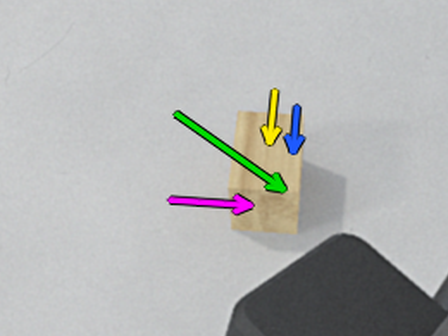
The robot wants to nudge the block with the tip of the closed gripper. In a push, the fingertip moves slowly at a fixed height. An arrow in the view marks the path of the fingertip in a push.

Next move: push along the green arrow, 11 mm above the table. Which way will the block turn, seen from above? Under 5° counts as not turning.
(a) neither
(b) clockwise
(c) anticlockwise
b
